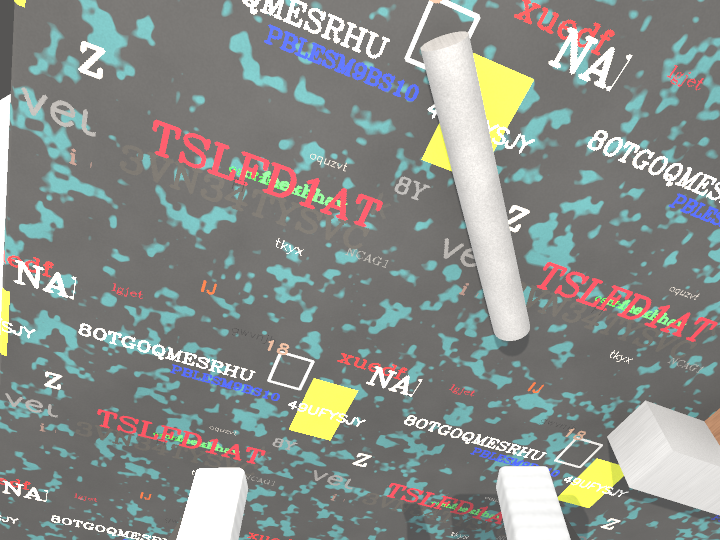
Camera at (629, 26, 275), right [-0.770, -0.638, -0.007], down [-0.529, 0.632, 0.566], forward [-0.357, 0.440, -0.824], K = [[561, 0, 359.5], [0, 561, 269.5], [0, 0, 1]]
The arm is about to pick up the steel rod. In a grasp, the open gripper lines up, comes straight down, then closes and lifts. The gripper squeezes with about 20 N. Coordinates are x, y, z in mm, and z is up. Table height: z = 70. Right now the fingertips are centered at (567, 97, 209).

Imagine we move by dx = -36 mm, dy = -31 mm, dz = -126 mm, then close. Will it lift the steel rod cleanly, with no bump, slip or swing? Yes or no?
No
